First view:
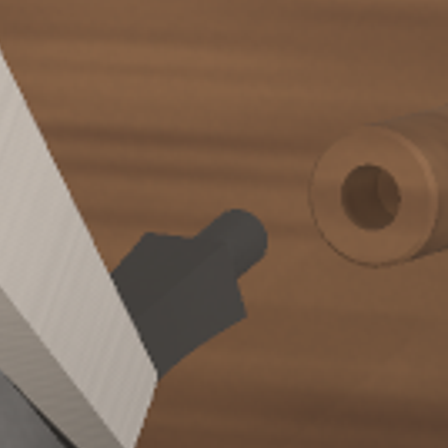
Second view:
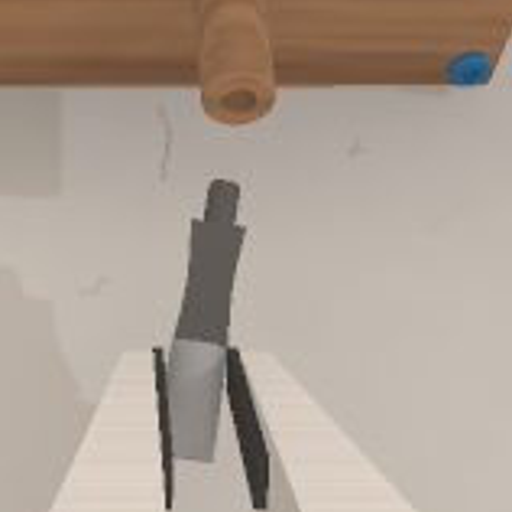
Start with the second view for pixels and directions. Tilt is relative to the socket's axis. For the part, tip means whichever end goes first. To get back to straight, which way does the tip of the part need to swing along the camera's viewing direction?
Away from the camera
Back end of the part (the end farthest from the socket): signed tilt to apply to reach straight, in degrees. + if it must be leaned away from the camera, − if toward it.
-21.0°
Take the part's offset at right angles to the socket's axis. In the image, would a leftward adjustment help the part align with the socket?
No
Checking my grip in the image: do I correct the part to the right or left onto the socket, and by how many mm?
Right, 3 mm
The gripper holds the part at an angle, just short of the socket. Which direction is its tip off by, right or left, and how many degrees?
Right, 14.3 degrees
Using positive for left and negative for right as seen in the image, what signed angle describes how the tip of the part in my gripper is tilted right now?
-14.3°
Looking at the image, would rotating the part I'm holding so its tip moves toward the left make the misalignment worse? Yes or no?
No
